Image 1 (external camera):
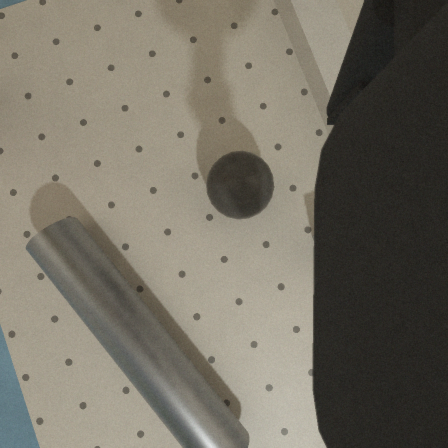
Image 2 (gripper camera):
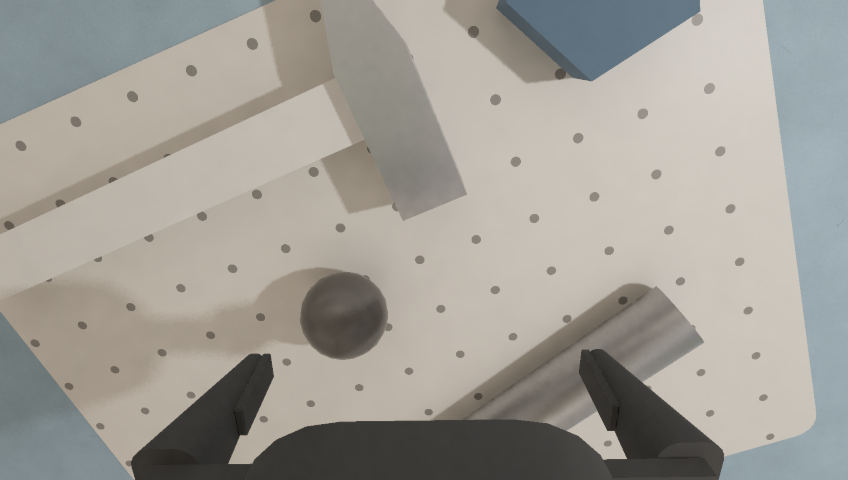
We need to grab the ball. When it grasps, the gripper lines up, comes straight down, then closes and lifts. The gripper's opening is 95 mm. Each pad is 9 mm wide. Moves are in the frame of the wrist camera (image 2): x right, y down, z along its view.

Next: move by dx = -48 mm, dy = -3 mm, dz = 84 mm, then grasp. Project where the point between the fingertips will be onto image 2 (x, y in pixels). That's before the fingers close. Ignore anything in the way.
(324, 313)

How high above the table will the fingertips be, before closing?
24 mm

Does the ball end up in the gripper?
Yes.

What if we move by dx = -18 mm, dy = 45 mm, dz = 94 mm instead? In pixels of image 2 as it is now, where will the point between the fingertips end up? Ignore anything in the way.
(389, 406)

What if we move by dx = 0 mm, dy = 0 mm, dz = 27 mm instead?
(425, 344)
